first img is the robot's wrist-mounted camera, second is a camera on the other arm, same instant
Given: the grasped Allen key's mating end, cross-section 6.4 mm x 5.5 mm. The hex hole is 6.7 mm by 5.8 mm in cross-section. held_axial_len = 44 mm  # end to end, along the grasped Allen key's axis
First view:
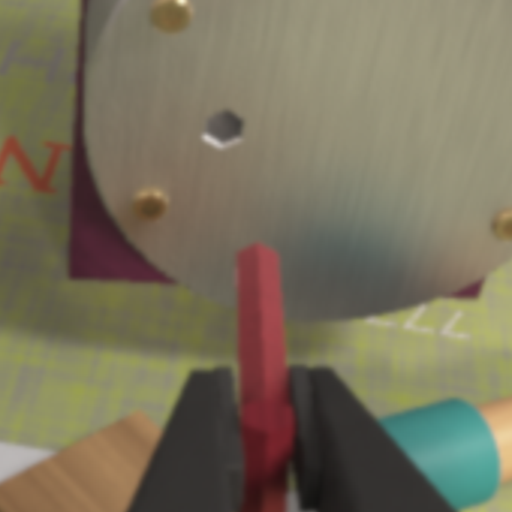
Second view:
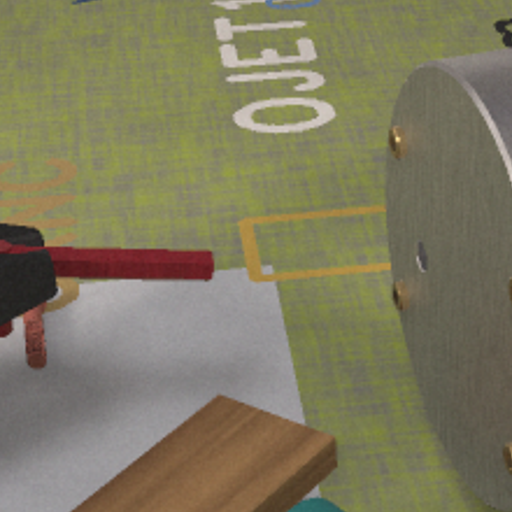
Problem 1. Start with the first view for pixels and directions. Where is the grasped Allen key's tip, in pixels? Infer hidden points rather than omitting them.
(256, 261)
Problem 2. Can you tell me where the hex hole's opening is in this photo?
(224, 128)
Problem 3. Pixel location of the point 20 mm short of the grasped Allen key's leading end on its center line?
(260, 338)
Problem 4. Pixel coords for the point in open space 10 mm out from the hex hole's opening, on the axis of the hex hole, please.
(229, 162)
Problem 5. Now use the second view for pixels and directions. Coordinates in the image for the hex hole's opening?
(421, 256)
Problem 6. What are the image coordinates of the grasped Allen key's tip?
(211, 265)
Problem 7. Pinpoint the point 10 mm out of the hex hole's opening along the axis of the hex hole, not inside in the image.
(375, 264)
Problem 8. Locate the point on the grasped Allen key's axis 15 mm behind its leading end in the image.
(134, 264)
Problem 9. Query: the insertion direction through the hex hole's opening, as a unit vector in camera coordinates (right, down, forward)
[0.94, -0.23, 0.26]
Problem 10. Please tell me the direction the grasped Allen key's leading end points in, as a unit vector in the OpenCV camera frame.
[0.95, -0.03, 0.30]
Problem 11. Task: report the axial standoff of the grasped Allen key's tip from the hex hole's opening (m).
0.0439
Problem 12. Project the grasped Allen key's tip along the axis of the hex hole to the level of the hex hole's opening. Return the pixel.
(421, 227)
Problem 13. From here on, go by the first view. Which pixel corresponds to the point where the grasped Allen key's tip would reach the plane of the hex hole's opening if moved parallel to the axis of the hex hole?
(230, 93)
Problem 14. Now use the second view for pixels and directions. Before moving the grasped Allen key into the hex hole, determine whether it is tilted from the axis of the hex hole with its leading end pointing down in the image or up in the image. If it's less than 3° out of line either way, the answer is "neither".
Down
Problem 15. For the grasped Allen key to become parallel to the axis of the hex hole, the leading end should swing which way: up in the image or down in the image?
Up
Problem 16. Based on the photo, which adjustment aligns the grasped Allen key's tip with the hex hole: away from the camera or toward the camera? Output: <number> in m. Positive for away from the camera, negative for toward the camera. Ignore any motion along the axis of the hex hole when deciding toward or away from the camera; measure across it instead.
0.0035
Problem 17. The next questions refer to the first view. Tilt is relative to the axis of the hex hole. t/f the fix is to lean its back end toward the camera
false
